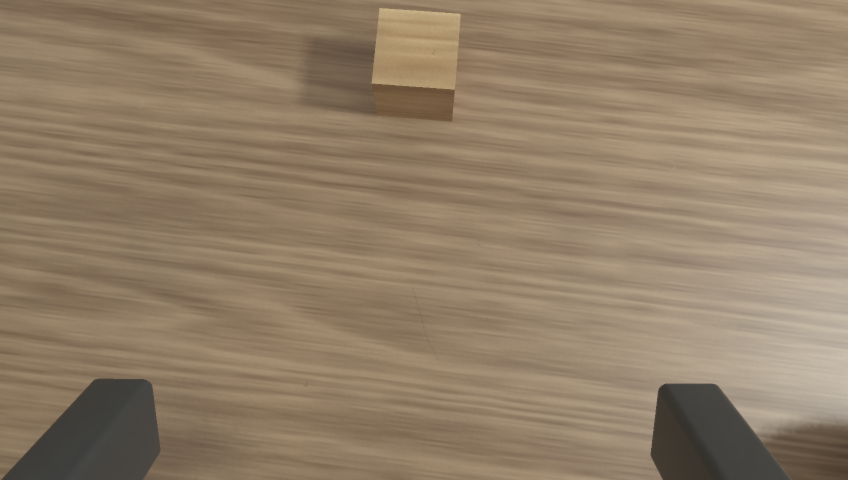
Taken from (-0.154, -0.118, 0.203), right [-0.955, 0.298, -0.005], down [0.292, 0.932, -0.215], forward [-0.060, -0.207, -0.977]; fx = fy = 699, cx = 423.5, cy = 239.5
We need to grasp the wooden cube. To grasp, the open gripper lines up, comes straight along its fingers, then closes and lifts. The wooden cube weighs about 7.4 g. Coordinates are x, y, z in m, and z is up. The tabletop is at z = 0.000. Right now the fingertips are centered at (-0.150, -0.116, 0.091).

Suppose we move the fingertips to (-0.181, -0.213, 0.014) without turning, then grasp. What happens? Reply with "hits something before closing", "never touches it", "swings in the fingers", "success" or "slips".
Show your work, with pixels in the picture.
Open fingertips: (286, 49) and (548, 50)
Their height above the table: 0.014 m
Way in: clear.
The fingers overlap it by 0.014 m from their tips.
Width at the pads: 0.023 m
Once gripped, the pads press on it head-on.
Weight: about 7.4 g
Center of mass: (417, 67)
The pads can hold that.
Answer: success
